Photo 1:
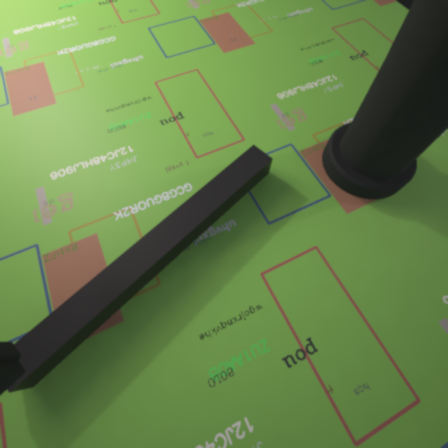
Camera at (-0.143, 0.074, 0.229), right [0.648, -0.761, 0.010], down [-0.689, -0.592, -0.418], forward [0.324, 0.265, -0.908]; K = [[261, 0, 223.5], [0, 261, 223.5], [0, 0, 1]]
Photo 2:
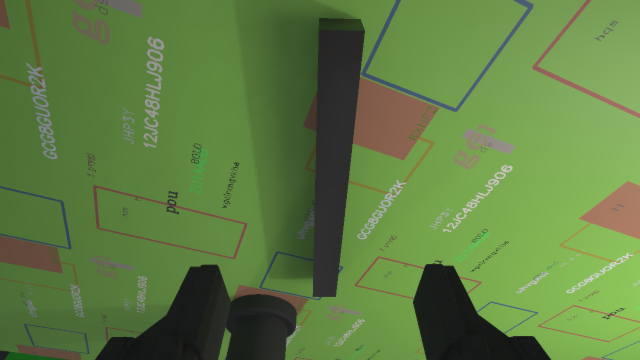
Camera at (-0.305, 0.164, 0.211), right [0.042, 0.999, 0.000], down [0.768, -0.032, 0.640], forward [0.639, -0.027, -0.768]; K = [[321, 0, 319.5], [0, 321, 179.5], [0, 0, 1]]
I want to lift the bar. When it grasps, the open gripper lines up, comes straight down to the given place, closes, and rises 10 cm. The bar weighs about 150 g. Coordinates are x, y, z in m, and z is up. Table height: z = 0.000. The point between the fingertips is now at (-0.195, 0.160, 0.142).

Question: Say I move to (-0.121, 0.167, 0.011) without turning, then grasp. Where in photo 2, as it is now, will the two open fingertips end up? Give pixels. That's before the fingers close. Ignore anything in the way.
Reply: (288, 195) and (376, 195)

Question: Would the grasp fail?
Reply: No.

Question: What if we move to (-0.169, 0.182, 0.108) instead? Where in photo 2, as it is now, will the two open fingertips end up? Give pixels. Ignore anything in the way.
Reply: (293, 253) and (437, 252)

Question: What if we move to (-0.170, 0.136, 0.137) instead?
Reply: (187, 307) and (352, 306)

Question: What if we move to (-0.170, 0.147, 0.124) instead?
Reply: (219, 280) and (374, 280)

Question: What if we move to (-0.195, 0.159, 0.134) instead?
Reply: (226, 267) and (410, 266)

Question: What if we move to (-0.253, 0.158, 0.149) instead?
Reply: (155, 183) and (449, 182)

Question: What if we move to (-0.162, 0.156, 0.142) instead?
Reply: (233, 325) and (397, 325)

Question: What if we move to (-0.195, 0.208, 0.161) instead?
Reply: (353, 332) and (575, 331)

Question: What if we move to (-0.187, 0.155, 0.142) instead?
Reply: (217, 296) and (401, 295)
